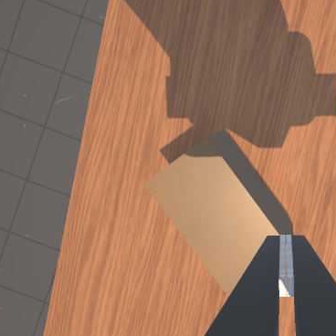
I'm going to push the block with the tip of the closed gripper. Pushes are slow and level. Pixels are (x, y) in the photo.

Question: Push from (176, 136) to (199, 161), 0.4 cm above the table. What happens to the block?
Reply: It slides along with almost no turn.
